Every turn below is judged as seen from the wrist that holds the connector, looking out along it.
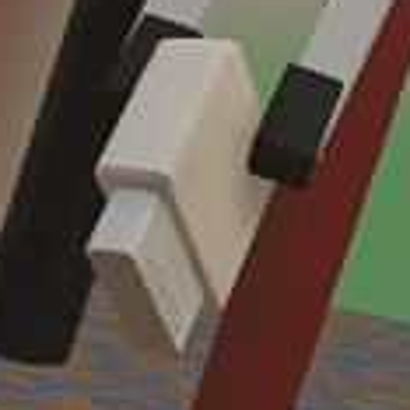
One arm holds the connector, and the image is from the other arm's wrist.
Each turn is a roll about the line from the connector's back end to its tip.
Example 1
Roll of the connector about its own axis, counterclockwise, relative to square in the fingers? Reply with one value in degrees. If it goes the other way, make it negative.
-20.7
